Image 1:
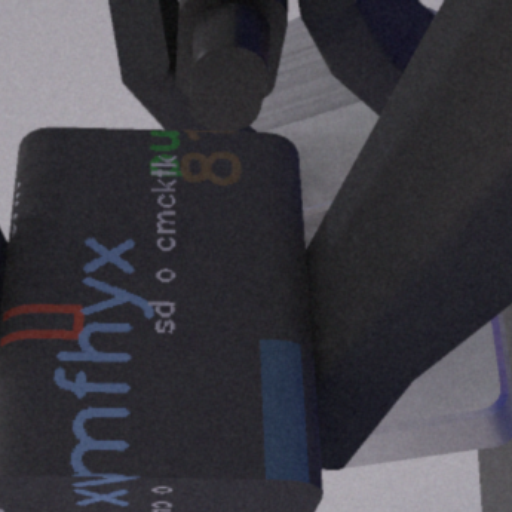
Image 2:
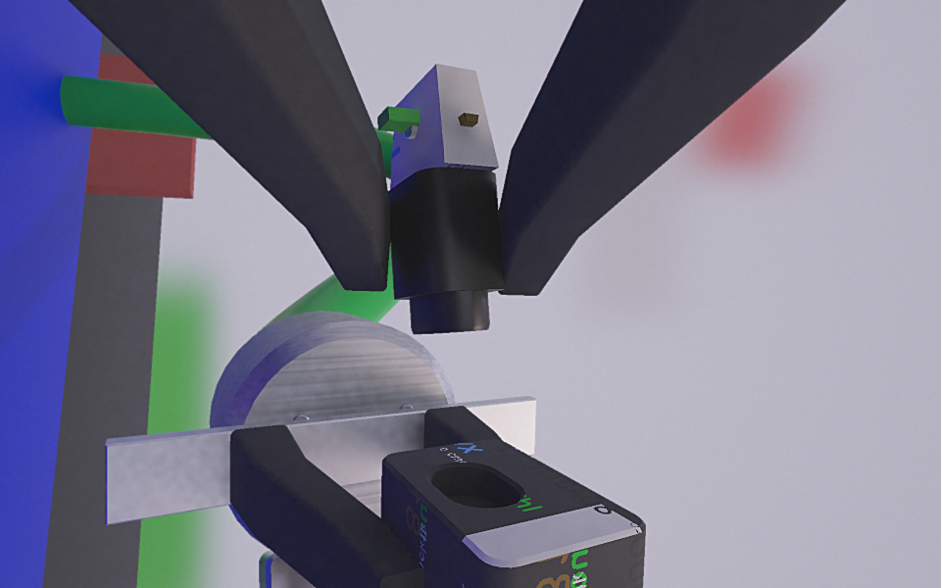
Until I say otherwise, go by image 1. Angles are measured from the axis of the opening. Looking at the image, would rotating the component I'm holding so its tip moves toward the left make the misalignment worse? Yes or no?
Yes
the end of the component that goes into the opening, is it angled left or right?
left
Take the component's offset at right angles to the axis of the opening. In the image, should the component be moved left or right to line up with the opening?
Left
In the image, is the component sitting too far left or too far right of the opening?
Right
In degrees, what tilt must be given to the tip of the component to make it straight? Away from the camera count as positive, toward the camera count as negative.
-7.9°
